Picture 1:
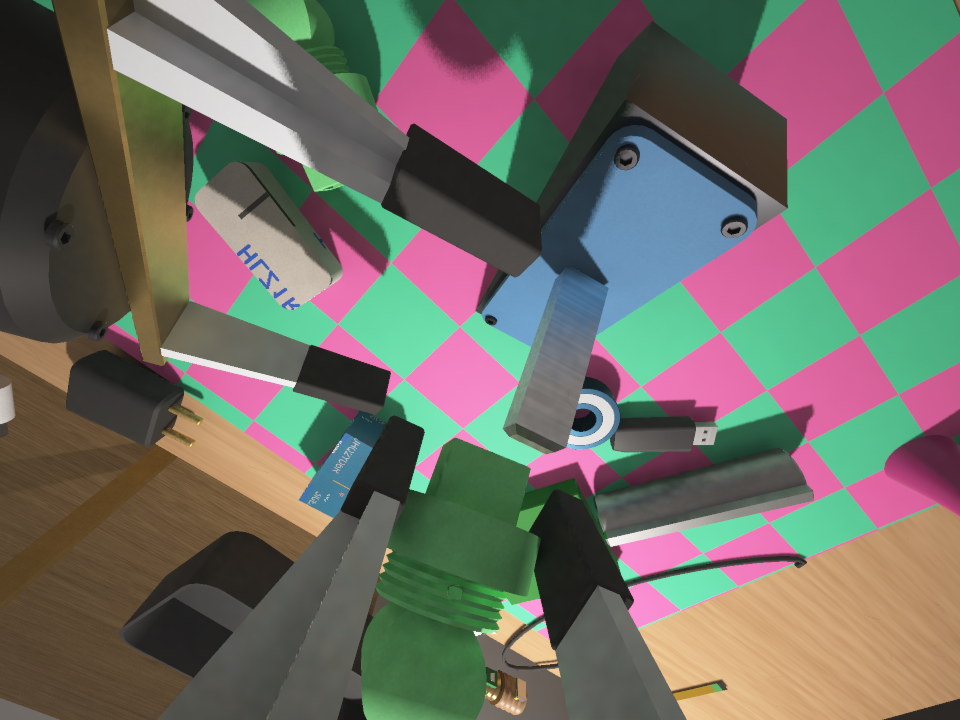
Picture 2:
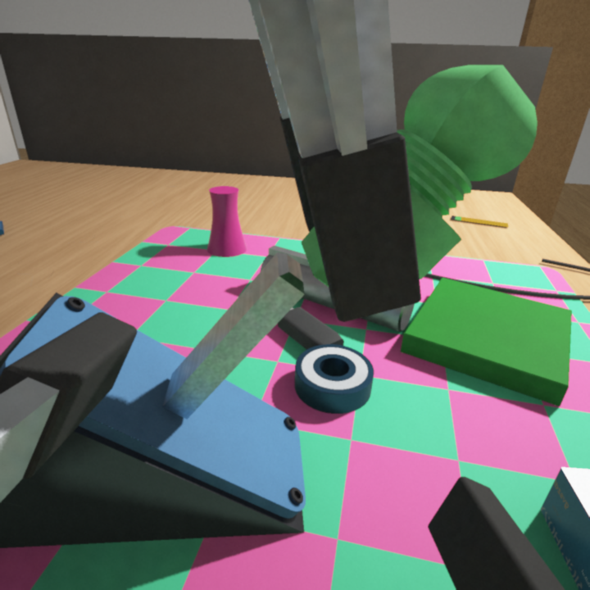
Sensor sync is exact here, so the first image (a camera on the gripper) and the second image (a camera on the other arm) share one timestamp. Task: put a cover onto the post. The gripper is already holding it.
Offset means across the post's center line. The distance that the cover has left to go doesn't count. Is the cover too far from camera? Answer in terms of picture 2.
No

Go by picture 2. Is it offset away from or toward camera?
Toward

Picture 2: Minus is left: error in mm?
8 mm

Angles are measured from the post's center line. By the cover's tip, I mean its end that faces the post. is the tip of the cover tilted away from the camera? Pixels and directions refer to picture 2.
no

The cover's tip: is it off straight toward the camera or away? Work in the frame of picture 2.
Toward, by 2°.

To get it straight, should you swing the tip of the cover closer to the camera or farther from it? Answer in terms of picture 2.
farther
